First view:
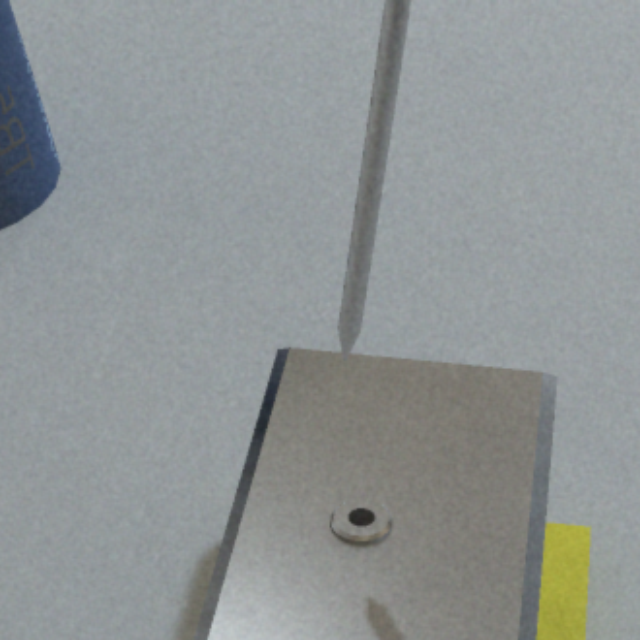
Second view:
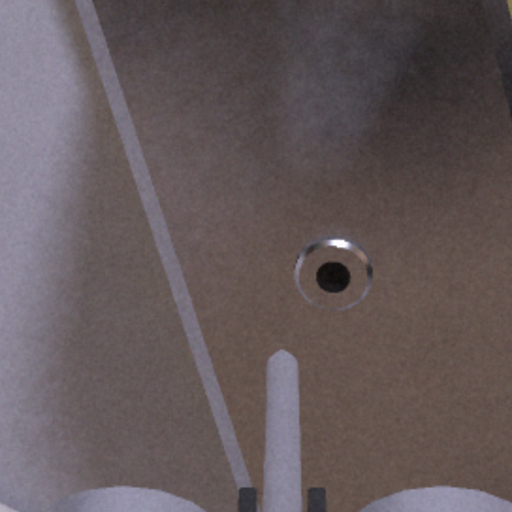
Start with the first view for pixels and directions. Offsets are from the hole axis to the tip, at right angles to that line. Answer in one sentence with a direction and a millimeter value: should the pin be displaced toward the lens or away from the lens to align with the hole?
It should be displaced 3.3 mm toward the lens.

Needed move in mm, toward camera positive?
3.3 mm

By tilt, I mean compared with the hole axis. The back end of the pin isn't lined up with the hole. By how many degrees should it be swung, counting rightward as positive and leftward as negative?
-7°

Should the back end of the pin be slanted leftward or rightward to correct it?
It should be slanted leftward.

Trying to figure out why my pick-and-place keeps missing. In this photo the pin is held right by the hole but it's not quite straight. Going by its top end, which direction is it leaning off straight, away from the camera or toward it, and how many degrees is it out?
Away from the camera, 6°

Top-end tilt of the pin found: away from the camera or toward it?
The top end is tilted 6° away from the camera.

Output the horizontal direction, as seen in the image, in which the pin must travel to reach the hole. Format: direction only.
right
